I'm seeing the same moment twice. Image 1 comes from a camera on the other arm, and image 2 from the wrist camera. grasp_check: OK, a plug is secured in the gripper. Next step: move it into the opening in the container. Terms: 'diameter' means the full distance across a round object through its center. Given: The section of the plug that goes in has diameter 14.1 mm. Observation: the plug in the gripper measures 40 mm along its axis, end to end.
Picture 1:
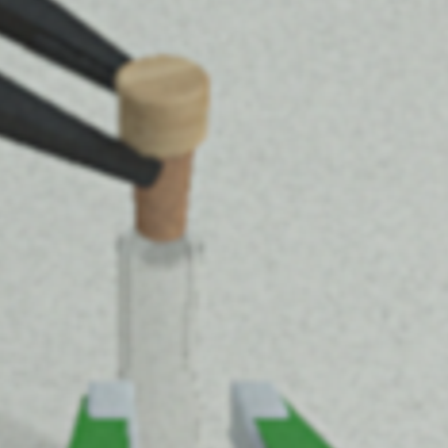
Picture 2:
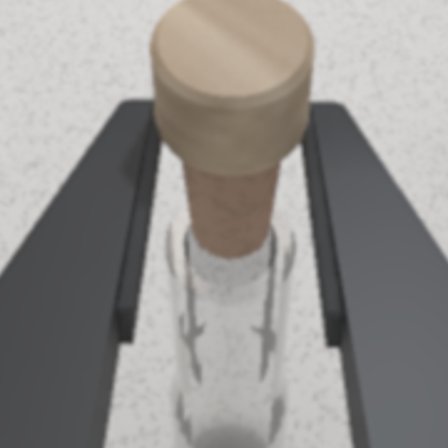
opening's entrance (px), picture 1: [159, 245]
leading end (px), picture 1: [160, 226]
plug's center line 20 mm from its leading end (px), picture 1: [162, 154]
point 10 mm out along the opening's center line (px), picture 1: [160, 210]
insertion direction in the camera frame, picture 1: [0.01, 0.78, 0.62]
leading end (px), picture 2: [230, 222]
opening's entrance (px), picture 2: [230, 242]
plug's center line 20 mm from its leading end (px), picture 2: [231, 140]
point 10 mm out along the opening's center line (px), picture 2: [230, 205]
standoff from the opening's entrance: 5.3 mm
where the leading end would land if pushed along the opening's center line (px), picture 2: [230, 242]
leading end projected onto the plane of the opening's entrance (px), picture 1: [160, 245]
